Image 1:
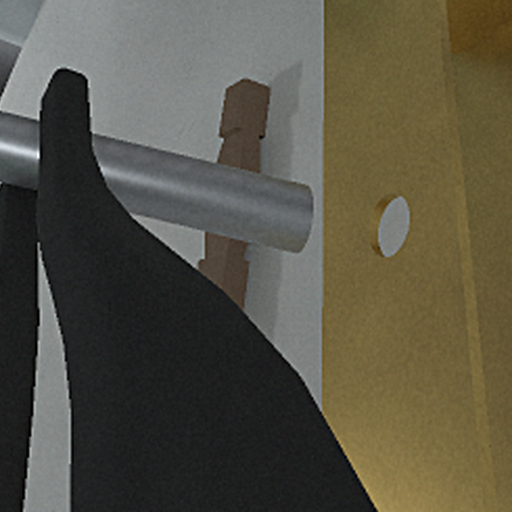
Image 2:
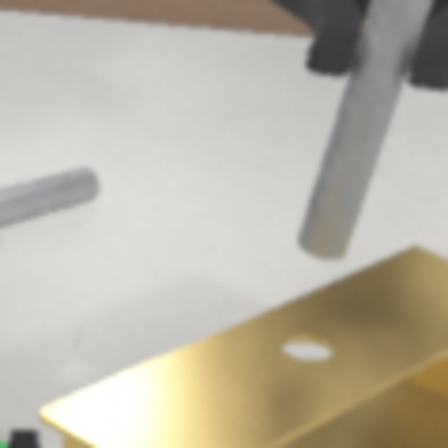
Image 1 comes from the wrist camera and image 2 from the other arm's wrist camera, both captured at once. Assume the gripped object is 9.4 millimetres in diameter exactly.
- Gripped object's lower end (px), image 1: (300, 218)
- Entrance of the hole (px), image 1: (388, 224)
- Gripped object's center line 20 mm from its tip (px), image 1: (160, 184)
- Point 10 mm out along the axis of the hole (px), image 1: (329, 203)
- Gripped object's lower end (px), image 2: (321, 246)
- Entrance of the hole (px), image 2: (308, 346)
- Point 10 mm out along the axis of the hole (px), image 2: (314, 297)
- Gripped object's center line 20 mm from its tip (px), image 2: (352, 151)
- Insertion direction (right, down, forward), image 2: [-0.08, 0.91, 0.40]
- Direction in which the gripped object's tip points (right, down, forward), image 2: [-0.23, 0.83, 0.51]
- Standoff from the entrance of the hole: 17.1 mm
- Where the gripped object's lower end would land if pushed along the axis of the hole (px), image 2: (311, 330)
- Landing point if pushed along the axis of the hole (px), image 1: (407, 256)
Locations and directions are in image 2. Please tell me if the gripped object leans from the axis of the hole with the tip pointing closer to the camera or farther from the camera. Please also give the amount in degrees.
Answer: 6 degrees farther
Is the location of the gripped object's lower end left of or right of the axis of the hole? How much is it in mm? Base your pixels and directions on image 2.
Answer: 0.2 mm right
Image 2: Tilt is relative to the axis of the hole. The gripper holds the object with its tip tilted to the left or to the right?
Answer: The tip is tilted to the left.
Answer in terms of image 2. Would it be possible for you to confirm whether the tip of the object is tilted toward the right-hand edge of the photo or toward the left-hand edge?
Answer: It is tilted toward the left-hand edge.
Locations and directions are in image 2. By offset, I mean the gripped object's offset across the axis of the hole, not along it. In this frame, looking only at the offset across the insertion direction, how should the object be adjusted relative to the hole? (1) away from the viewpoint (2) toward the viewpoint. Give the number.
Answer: 2
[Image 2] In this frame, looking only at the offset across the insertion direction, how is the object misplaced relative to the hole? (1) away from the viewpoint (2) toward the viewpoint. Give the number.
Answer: 1
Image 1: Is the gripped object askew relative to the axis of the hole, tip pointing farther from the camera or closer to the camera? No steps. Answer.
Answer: Closer
